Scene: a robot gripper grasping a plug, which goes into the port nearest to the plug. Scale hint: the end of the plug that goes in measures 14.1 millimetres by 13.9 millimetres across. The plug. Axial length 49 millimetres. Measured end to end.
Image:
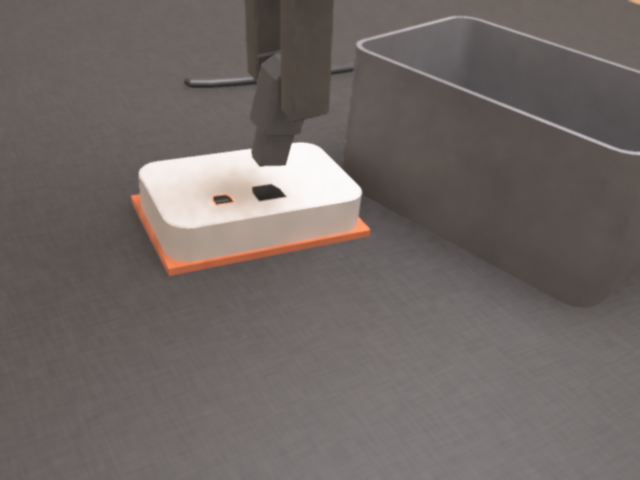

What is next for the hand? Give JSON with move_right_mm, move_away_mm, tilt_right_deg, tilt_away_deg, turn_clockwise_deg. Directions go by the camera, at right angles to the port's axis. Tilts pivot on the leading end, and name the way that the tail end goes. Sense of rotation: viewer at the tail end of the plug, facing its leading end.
{"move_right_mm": 1.4, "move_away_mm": -0.6, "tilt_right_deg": -10, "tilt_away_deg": 1, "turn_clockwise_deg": 3}
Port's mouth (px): (267, 192)
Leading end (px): (266, 158)
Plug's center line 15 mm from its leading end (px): (273, 130)
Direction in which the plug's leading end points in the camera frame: [-0.26, 0.80, 0.54]
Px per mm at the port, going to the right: 2.1
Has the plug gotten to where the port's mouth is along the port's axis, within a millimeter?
No
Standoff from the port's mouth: 17.3 mm
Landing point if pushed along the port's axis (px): (264, 191)
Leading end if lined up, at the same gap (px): (269, 159)
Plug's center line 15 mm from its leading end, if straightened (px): (267, 129)
